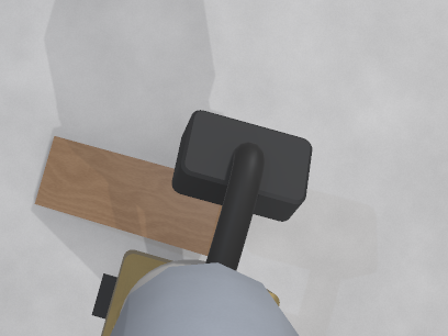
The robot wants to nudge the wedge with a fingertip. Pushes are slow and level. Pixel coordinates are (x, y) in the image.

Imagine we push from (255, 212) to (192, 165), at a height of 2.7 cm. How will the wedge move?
It slides, and turns counterclockwise by about 25° (seen from above).

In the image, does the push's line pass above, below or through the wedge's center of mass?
Above it

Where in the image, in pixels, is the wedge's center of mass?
(152, 200)

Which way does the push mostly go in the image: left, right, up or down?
left
